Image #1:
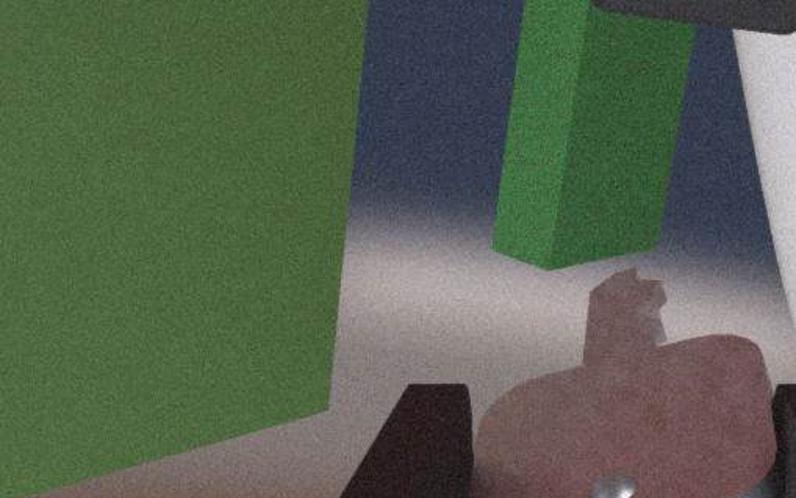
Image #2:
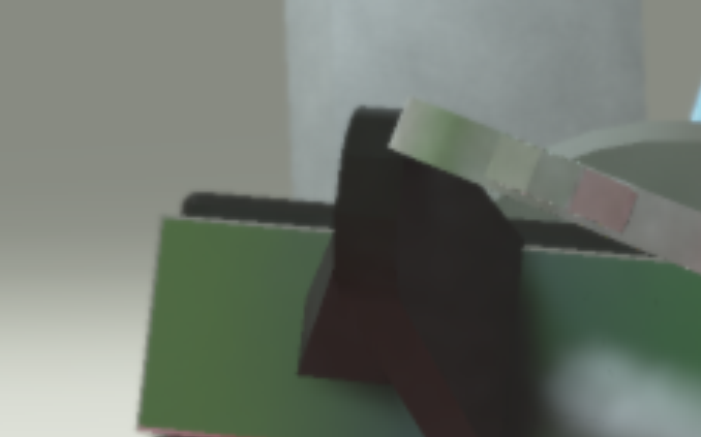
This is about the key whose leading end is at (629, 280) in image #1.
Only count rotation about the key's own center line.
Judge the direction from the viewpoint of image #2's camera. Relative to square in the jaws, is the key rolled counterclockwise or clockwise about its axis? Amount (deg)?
clockwise, 17°
